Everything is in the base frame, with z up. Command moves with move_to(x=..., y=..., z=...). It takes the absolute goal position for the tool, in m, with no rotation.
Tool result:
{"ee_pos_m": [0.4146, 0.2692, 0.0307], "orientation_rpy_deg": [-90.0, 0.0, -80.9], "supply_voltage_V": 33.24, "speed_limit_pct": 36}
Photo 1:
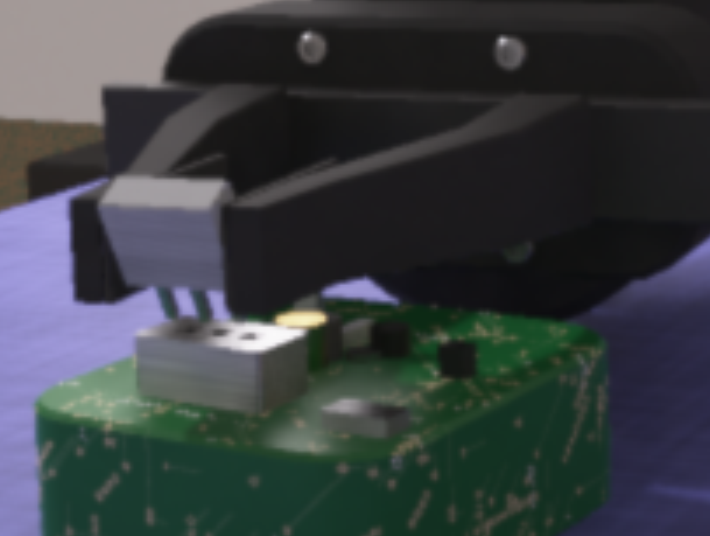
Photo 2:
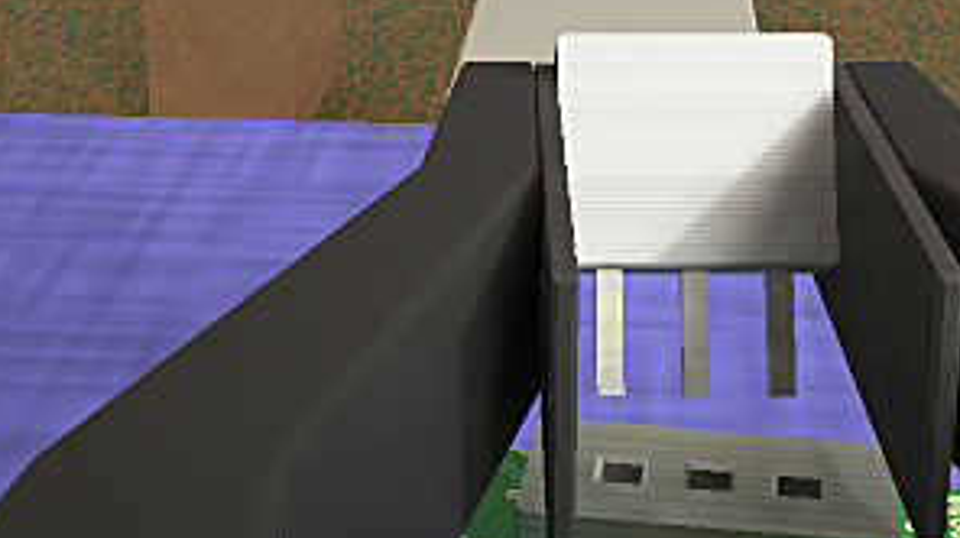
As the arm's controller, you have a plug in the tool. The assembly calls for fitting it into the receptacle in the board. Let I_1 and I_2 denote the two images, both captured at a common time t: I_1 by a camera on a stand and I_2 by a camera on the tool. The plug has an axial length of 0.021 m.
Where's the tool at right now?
[0.4146, 0.2692, 0.0307]
